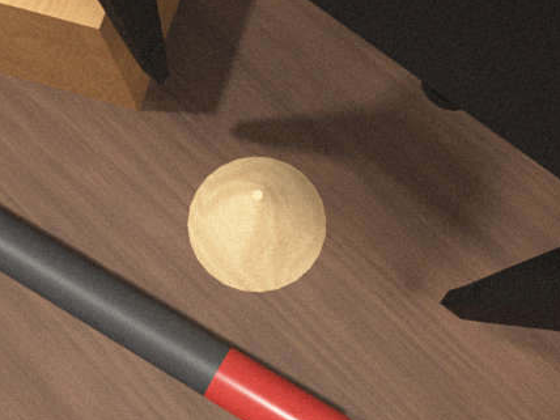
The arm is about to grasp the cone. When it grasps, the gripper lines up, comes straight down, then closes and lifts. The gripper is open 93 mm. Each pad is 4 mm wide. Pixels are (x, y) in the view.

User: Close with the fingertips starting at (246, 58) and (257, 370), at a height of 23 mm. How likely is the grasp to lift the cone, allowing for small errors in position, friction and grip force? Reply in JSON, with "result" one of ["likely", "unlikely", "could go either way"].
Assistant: {"result": "could go either way"}
